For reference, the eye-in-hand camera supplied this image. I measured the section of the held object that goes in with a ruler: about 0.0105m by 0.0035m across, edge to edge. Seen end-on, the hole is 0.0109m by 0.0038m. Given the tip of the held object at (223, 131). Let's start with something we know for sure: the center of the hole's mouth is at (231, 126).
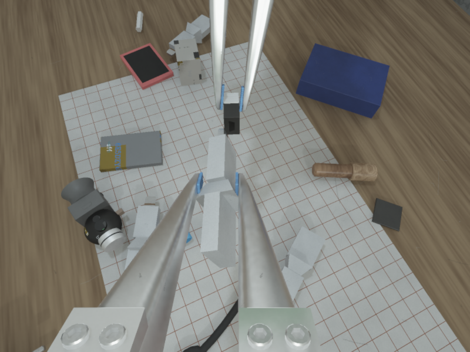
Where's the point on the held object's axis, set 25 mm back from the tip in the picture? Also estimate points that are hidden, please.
(222, 162)

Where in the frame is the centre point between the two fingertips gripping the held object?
(219, 177)

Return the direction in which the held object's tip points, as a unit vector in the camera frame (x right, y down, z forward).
[0.00, -0.82, 0.58]

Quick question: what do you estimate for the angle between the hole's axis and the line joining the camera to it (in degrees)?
49°

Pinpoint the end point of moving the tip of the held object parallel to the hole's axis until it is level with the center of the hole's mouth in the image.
(223, 124)

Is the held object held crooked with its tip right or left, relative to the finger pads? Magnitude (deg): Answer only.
0°

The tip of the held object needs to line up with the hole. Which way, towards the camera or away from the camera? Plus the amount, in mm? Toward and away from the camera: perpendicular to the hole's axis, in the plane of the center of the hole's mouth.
away, 2 mm

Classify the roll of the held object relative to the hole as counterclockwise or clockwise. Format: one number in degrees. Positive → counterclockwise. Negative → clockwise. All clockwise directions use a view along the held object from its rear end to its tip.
19

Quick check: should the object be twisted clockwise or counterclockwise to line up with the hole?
clockwise

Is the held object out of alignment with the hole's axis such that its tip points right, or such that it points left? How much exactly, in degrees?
right, 2°

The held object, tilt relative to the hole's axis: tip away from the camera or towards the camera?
away

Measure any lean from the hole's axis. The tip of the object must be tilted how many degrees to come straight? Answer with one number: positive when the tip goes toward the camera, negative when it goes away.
+2°
